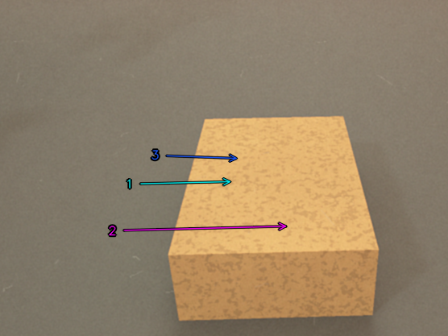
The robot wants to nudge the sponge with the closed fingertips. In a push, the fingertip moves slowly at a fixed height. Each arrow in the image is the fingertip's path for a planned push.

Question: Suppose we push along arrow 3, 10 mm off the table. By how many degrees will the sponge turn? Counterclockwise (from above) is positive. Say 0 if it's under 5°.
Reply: -12
